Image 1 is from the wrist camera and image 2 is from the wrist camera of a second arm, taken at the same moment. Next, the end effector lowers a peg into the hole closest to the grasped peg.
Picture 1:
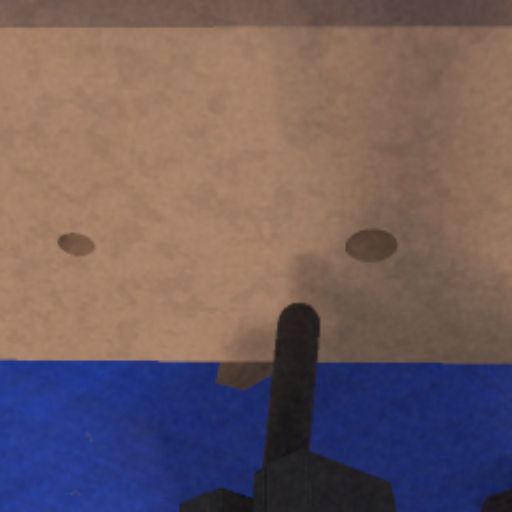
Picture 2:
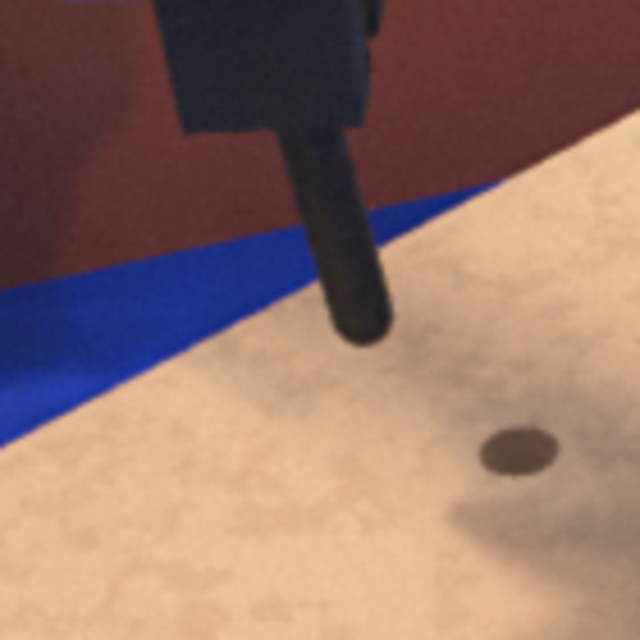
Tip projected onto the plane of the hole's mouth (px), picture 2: (390, 470)
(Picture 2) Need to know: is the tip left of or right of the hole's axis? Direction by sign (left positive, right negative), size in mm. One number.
10.1
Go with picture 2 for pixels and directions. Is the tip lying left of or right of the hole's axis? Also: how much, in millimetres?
10.1 mm left
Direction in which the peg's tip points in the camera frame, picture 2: [0.19, 0.80, 0.57]
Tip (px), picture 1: (300, 307)
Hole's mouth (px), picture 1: (371, 246)
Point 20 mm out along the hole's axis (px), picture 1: (373, 394)
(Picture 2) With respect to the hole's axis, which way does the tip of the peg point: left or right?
Right
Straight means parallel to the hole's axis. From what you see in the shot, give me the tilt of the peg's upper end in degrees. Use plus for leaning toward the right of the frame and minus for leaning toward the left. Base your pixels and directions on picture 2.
-5.9°
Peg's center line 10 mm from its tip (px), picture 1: (293, 383)
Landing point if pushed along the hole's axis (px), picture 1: (301, 215)
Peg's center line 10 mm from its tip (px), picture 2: (337, 227)
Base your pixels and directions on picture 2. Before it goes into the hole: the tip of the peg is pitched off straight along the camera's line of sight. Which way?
Toward the lens
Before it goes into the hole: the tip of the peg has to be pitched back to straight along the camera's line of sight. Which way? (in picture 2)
Away from the lens
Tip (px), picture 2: (369, 340)
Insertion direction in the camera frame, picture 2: [0.09, 0.80, 0.59]
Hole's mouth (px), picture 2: (519, 451)
